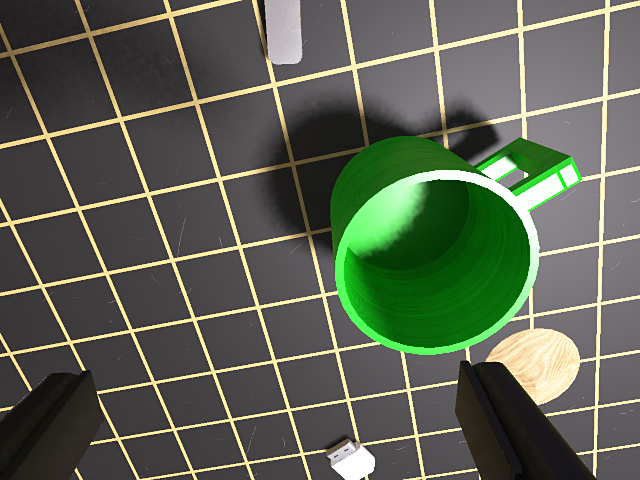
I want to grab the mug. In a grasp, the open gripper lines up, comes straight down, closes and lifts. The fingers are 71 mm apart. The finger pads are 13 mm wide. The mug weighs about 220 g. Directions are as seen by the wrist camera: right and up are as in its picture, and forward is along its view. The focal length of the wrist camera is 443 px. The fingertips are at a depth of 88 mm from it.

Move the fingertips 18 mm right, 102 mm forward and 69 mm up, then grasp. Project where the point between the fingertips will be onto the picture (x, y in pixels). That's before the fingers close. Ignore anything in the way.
[341, 147]

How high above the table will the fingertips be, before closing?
58 mm

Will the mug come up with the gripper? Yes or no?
No

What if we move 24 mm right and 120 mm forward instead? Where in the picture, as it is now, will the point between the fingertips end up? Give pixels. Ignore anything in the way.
[352, 303]

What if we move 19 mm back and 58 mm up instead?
[265, 56]

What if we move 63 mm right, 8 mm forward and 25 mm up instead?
[572, 263]

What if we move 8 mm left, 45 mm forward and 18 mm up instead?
[265, 279]

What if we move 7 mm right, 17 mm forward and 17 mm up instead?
[314, 295]
